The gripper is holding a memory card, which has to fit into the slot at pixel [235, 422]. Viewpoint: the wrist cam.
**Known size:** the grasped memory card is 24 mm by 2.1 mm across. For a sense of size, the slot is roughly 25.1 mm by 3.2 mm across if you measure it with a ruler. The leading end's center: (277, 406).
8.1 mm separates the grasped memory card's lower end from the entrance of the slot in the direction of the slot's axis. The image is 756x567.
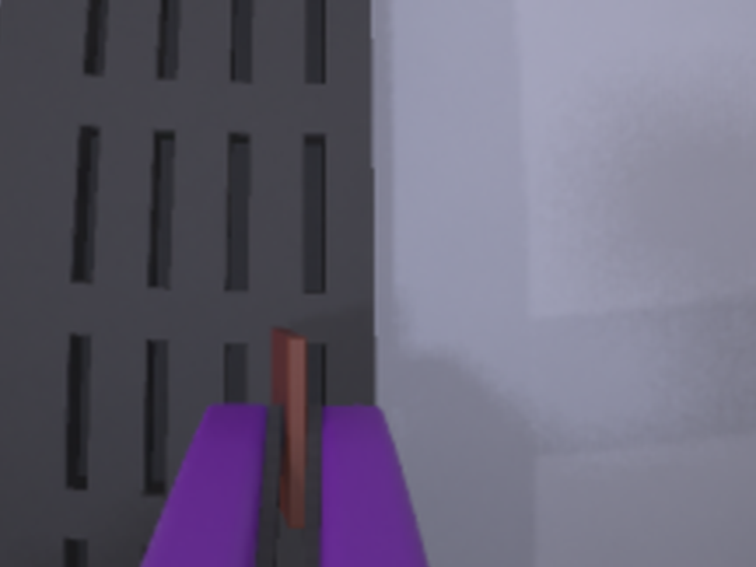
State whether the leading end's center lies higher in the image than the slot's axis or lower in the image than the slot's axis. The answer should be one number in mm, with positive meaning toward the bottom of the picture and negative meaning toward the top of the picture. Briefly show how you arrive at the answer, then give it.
Leading end at (277, 406), slot at (235, 422)
Gap along the axis ≈ 8.1 mm
Pushed straight in, it lands at (277, 400)
Its miss has a component of 22.7 px toward the top of the picture
Scale that way ≈ 6.2 px/mm
Offset = 22.7 / 6.2 = 3.7 mm
Answer: -3.7

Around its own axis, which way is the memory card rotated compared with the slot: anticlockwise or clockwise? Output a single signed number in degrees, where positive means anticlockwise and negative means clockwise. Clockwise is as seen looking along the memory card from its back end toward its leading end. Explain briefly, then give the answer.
Across its leading end, its midline runs from (270, 406) to (285, 406)
Matched to the slot, that would run from (270, 406) to (285, 406)
So it's rolled about 0°
Answer: 0

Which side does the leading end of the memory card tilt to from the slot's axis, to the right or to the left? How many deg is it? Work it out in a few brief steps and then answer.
Leading end at (277, 406)
30 mm back along its center line: (296, 431)
If it were straight, that would be at (280, 433)
The difference has a component of 15.9 px to the right
At about 8.67 px/mm, that's 15.9 / 8.67 = 1.8 mm
Its back end leans asin(1.8 / 30) = 3° that way, so its leading end points to the left
Answer: 3° left
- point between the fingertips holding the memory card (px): (295, 415)
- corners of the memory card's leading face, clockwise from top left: (270, 327), (285, 328), (285, 483), (270, 483)
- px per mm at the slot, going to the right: 6.8
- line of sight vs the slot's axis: 8°
